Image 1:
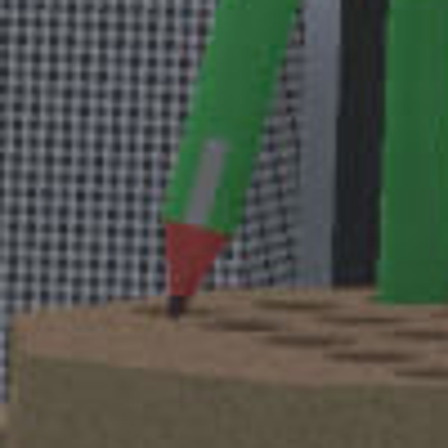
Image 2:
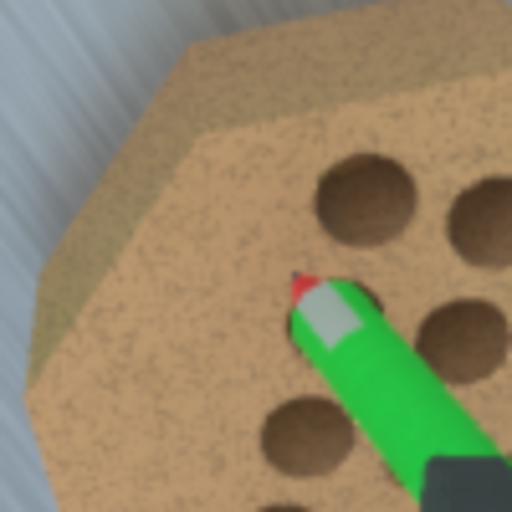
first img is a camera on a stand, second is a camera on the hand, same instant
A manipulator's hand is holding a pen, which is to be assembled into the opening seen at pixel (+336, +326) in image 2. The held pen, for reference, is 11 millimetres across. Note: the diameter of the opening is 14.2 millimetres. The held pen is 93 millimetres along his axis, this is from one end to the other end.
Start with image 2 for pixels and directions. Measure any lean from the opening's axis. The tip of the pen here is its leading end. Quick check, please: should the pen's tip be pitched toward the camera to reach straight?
No
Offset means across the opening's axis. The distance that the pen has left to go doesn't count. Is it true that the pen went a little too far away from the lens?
No
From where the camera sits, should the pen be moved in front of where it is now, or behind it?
behind
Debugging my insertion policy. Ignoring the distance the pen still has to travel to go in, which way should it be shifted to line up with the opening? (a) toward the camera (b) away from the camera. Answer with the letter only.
b
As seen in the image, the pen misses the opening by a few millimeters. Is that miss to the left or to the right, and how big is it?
To the left, 4.1 mm
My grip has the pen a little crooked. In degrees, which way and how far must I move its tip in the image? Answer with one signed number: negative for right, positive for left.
-14.4°
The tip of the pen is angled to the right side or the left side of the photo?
It is angled to the left side.
